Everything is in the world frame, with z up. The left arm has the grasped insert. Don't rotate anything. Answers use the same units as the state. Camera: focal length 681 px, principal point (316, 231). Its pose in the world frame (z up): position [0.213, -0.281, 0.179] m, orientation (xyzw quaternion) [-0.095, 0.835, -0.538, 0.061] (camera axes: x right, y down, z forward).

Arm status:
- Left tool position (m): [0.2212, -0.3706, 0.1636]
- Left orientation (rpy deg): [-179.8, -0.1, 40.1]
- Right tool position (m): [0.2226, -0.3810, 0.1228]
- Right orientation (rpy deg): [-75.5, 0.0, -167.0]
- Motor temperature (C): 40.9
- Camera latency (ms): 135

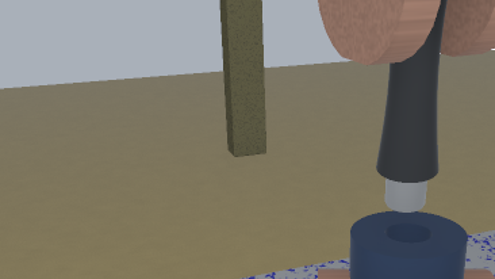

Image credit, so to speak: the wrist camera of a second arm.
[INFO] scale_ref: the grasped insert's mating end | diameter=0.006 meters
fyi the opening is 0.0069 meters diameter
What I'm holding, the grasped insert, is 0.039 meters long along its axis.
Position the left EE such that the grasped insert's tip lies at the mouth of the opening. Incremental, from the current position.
[-0.0011, 0.0034, -0.0033]
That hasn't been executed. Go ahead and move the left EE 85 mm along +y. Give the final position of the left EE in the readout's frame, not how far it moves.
[0.2212, -0.2856, 0.1636]
